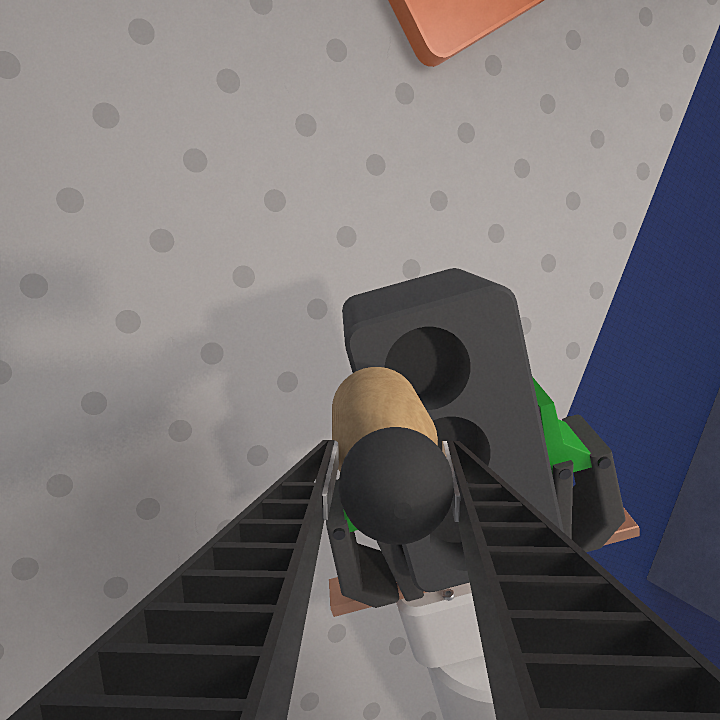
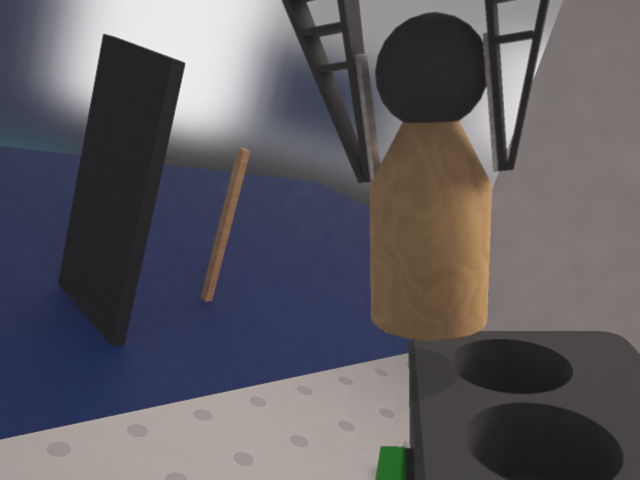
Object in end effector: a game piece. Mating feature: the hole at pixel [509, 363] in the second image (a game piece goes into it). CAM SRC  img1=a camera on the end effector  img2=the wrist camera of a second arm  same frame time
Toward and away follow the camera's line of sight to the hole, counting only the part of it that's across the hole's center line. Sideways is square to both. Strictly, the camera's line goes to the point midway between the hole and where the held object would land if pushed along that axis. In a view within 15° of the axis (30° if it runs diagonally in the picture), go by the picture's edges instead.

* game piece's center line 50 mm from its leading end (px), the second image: (430, 103)
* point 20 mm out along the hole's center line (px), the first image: (438, 386)
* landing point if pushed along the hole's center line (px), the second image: (428, 370)
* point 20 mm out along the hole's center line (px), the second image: (512, 287)
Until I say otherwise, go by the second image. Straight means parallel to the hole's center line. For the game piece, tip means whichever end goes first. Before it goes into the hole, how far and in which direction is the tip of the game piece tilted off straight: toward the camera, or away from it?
3° toward the camera
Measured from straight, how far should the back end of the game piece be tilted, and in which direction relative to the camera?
3°, toward the camera
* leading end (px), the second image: (428, 319)
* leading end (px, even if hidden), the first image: (375, 409)
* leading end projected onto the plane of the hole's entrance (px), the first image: (372, 395)
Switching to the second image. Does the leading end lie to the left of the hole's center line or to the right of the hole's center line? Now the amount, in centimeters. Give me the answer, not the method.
left, 1.93 cm
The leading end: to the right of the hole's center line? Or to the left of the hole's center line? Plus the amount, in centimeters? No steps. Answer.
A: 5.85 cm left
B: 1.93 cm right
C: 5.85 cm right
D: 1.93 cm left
D
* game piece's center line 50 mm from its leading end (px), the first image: (392, 472)
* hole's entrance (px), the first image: (427, 369)
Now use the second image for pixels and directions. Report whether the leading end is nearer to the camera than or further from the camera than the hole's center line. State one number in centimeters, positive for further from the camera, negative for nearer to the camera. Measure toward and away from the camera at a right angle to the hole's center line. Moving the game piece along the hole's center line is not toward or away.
-0.63
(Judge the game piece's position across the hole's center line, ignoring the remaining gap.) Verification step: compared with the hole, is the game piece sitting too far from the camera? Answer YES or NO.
NO
